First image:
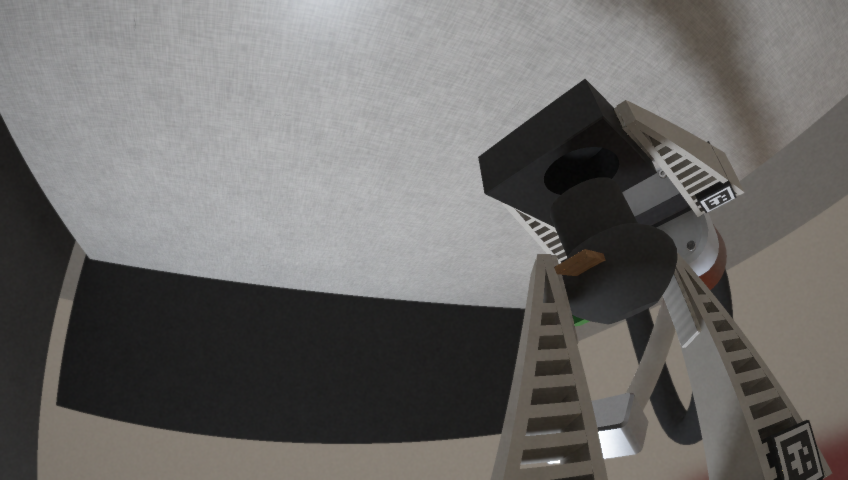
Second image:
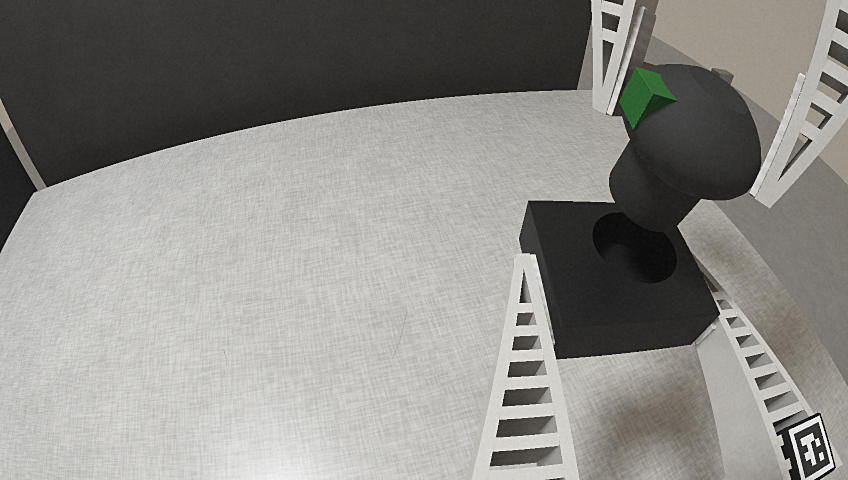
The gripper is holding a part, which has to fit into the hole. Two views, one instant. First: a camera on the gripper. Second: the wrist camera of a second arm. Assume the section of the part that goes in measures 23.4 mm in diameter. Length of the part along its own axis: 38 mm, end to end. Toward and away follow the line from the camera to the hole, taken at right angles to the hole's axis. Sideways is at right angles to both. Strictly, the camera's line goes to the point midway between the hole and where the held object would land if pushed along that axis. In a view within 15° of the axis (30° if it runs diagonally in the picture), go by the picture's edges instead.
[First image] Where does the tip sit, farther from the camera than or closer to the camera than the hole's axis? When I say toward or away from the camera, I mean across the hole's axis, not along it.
Closer

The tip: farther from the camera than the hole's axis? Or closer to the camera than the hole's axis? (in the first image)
Closer

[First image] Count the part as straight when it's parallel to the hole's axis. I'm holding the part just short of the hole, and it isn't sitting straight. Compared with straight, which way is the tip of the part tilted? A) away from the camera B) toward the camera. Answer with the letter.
B

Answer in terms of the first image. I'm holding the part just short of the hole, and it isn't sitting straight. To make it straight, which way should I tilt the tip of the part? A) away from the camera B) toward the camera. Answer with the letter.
A

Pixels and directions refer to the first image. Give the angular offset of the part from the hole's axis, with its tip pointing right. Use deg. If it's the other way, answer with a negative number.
-9

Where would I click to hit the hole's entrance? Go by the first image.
x=582, y=173

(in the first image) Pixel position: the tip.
x=583, y=198

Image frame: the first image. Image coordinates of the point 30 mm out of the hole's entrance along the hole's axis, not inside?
x=606, y=254

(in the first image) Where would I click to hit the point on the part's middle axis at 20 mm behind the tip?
x=609, y=256

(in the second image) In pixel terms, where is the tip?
x=644, y=197

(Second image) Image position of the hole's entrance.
x=635, y=245

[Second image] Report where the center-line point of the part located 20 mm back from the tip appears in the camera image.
x=682, y=145

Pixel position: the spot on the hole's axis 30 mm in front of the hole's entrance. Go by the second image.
x=678, y=157

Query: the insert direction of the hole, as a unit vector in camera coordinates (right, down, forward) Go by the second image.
[0.00, 0.68, 0.73]

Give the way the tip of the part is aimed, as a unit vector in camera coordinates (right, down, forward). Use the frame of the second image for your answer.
[-0.09, 0.55, 0.83]

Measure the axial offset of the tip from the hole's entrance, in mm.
12.4

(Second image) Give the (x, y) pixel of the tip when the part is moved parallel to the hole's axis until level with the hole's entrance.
x=629, y=230

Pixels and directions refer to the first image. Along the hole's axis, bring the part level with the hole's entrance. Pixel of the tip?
x=572, y=166

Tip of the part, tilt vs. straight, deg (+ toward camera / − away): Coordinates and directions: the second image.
-4°
